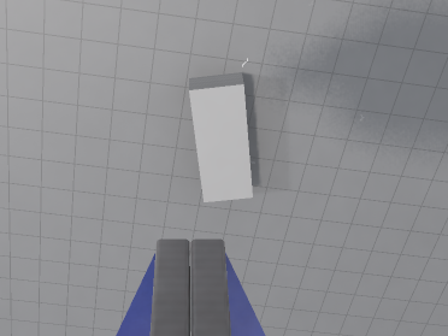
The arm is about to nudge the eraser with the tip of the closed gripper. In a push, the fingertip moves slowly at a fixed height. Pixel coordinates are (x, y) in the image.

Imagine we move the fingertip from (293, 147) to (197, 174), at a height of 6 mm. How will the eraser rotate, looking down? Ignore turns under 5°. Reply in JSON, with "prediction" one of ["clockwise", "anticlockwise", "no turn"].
{"prediction": "clockwise"}
